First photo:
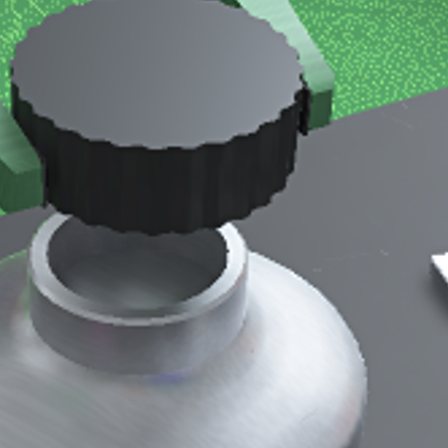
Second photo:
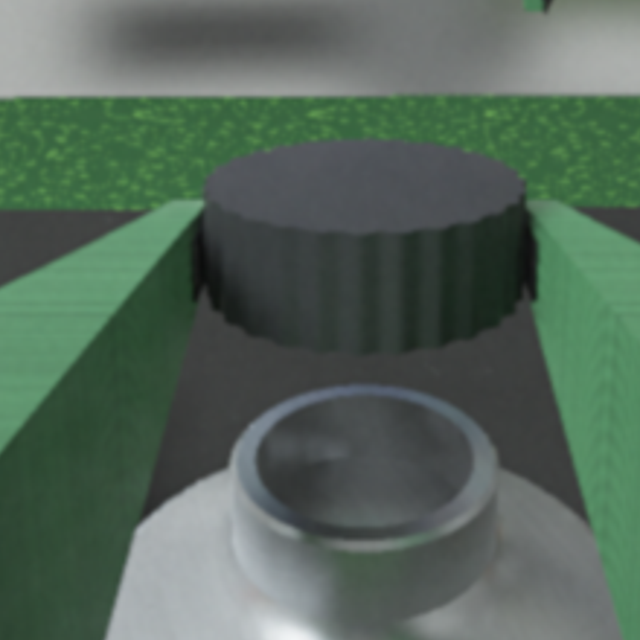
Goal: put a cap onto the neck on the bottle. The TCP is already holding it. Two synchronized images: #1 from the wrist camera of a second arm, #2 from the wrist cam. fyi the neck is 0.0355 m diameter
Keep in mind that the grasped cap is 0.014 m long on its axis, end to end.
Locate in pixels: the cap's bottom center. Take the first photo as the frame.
(153, 149)

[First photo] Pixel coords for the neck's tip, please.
(137, 251)

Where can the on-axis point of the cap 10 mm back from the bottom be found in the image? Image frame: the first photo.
(155, 91)

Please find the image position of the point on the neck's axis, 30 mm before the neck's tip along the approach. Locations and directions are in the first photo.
(138, 86)

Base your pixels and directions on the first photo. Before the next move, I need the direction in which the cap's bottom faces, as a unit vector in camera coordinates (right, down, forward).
[-0.01, 0.76, 0.65]

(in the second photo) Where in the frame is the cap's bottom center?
(364, 282)

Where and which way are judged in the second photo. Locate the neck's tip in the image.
(364, 453)

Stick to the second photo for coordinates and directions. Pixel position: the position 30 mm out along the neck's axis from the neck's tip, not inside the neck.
(364, 241)

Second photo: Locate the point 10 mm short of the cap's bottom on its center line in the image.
(364, 210)

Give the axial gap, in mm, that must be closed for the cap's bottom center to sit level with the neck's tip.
22 mm

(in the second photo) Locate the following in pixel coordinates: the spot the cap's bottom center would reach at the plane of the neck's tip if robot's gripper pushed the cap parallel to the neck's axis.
(364, 431)

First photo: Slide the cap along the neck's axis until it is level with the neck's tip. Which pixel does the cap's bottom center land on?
(152, 269)

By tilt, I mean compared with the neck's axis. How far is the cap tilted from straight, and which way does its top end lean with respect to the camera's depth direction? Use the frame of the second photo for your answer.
2 degrees, top end away from the camera

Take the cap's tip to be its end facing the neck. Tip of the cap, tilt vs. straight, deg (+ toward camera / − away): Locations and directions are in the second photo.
2°

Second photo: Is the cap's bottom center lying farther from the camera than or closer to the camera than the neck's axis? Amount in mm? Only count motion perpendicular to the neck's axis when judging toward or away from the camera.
5 mm farther

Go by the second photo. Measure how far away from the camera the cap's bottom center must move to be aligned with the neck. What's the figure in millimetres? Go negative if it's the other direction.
-5

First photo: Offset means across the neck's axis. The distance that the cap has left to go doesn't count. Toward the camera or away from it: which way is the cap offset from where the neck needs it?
Toward

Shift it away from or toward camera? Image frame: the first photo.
Away
